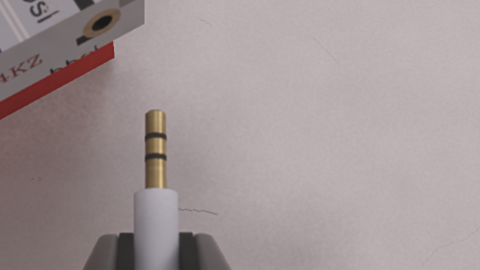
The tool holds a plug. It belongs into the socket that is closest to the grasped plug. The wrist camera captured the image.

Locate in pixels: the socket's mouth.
(102, 23)
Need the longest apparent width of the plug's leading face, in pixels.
15 px
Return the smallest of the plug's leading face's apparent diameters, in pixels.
6 px
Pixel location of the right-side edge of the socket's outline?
(112, 16)
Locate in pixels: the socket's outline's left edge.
(91, 29)
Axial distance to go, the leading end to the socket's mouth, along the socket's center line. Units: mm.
18 mm
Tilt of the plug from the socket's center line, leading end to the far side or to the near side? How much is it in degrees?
far side, 9 deg
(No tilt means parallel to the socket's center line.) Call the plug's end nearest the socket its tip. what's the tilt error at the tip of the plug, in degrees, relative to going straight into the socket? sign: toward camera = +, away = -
-9°
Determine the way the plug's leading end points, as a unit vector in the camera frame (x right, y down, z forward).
[-0.01, -0.92, 0.39]
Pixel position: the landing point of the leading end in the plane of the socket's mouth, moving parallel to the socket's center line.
(101, 31)
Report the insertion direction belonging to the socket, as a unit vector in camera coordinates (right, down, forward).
[-0.53, -0.79, 0.30]
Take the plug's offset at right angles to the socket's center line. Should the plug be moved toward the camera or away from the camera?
toward the camera
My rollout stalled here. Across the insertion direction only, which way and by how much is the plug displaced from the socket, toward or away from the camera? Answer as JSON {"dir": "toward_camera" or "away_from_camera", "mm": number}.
{"dir": "away_from_camera", "mm": 3}
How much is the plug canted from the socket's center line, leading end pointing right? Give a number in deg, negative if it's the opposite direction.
+30
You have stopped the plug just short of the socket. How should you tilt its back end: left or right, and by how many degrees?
Right, 30°
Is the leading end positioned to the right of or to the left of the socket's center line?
left
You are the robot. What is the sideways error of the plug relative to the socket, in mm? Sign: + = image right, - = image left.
-1 mm
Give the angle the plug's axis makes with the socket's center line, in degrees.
32 deg
